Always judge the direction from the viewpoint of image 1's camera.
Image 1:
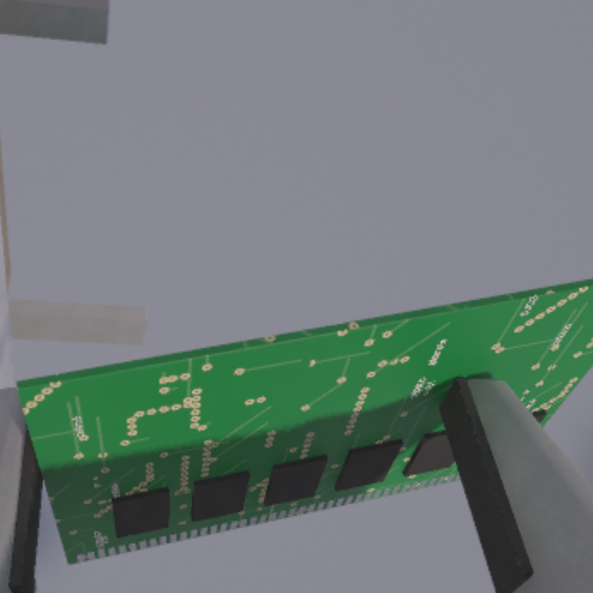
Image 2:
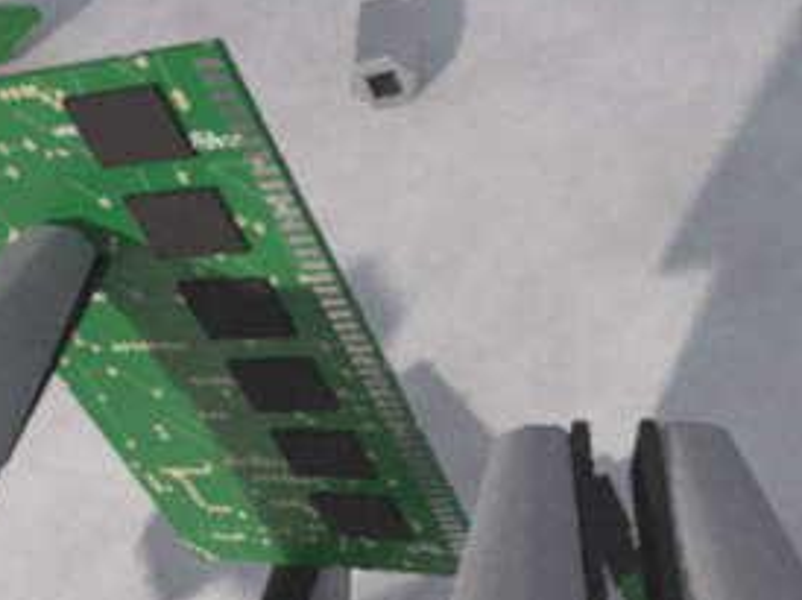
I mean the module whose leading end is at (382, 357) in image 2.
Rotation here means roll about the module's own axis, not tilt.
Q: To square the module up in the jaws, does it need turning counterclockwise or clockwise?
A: clockwise
